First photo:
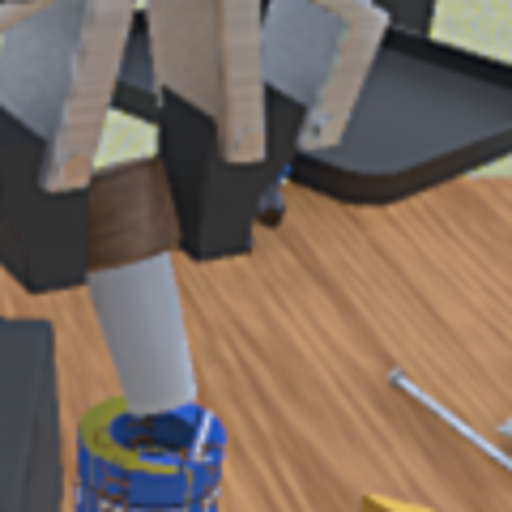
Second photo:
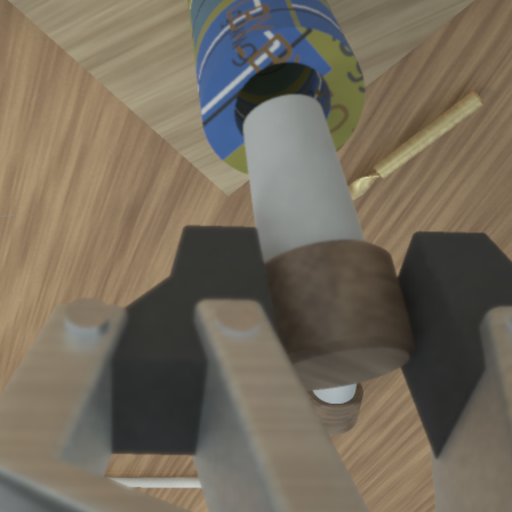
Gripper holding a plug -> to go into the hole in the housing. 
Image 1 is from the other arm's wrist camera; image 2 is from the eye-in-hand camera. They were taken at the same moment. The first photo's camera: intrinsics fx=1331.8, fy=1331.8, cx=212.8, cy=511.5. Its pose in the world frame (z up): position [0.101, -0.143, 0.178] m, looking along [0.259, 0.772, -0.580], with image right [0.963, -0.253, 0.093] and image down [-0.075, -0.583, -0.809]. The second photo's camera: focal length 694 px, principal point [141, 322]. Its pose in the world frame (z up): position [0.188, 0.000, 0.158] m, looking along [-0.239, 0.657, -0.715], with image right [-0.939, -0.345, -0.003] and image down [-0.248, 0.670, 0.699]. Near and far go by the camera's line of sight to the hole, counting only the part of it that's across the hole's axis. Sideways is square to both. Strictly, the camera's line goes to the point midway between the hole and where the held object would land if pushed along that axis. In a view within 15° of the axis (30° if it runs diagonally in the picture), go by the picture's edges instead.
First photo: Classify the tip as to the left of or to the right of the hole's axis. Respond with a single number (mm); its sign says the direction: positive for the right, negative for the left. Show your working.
Tip at [163, 402], hole at [152, 431]
Gap along the axis ≈ 6.0 mm
Pushed straight in, it lands at [160, 433]
Its miss has a component of 8.9 px to the right
Scale that way ≈ 5.97 px/mm
Offset = 8.9 / 5.97 = 1.5 mm
Final answer: 1.5
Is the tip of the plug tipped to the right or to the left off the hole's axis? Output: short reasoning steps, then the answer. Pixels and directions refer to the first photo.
Tip at [163, 402]
30 mm back along its center line: [115, 223]
If it were straight, that would be at [177, 233]
The difference has a component of 64.2 px to the left
At about 6.47 px/mm, that's 64.2 / 6.47 = 9.9 mm
Its tail end leans asin(9.9 / 30) = 19° that way, so its tip points to the right
Final answer: right
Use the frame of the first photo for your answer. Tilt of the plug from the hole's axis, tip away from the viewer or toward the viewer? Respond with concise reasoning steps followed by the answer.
If it were straight, the plug would be seen about 59° from end-on
It's seen about 76° from end-on
Its tail end leans 76 - 59 = 17° away from the viewer, so its tip points toward the viewer
Final answer: toward
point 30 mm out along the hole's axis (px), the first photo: [165, 268]
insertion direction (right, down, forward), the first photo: [-0.09, 0.81, 0.58]
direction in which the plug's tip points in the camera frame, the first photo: [0.24, 0.92, 0.32]
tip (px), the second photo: [282, 121]
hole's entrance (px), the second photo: [282, 108]
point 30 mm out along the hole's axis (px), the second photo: [317, 225]
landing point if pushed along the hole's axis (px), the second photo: [276, 101]
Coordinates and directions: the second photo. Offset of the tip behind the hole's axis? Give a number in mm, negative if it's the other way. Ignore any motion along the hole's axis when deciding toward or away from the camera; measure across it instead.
-1.4
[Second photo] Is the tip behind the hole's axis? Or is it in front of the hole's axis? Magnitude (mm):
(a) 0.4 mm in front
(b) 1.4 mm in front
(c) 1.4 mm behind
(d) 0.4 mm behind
b
